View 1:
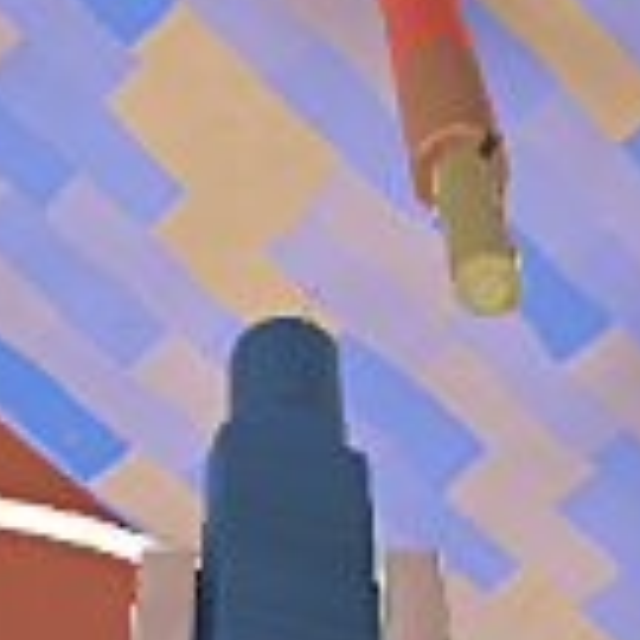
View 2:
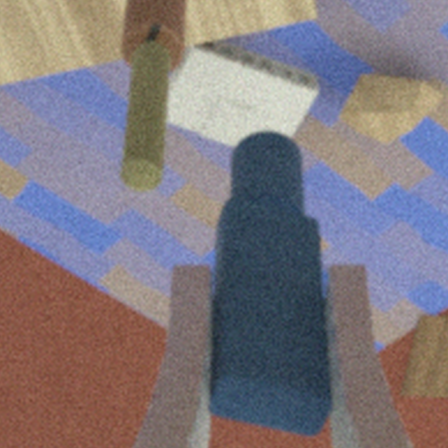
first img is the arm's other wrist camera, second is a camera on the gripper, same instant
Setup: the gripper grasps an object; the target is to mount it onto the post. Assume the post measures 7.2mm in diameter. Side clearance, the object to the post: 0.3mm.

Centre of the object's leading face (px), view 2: [266, 159]

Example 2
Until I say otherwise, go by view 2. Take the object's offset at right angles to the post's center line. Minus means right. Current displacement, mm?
-21 mm

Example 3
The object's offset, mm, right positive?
21 mm
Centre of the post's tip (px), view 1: [490, 292]
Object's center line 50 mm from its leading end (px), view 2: [269, 372]
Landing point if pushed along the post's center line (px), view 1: [285, 353]
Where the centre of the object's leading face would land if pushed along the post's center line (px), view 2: [266, 150]
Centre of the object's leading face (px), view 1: [285, 362]

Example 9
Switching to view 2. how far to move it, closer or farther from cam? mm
farther, 8 mm

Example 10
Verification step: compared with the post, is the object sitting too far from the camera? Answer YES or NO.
NO
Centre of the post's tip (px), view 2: [141, 182]
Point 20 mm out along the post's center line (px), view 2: [133, 268]
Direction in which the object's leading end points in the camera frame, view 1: [0.00, -0.59, 0.80]
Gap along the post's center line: 2 mm
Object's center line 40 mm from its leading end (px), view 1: [289, 610]
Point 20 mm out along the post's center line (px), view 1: [510, 375]

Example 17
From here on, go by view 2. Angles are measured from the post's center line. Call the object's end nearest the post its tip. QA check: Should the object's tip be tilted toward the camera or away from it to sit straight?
The tip should be tilted 7.6° toward the camera.

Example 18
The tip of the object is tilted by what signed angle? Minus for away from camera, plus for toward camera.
-7.6°
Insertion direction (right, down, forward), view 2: [-0.01, -0.70, 0.72]
